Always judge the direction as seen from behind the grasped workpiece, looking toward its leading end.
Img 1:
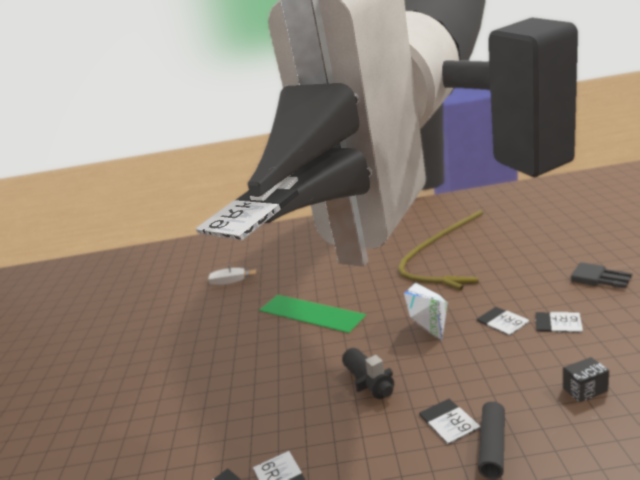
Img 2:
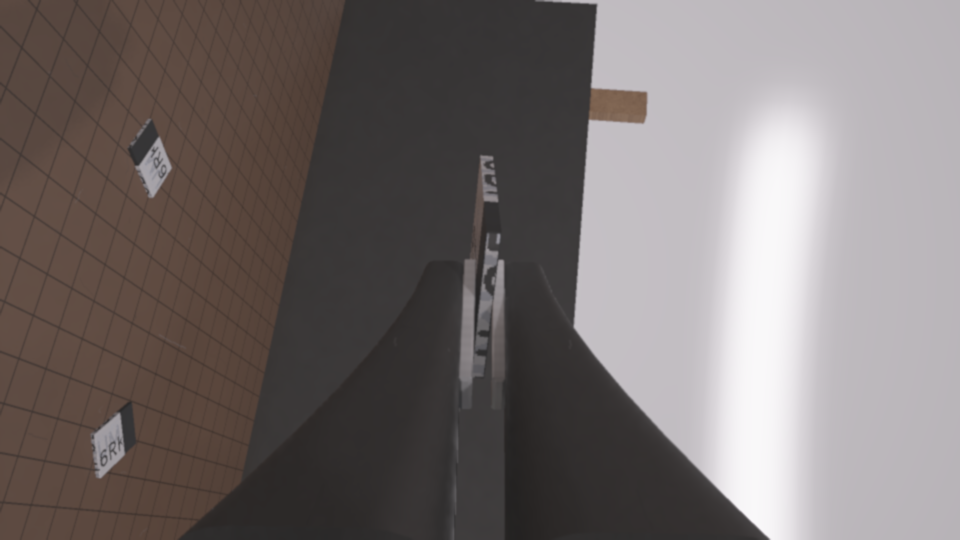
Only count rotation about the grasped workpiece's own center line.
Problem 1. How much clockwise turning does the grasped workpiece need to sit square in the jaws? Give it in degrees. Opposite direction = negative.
-4.8

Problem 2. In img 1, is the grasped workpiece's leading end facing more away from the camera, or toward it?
toward
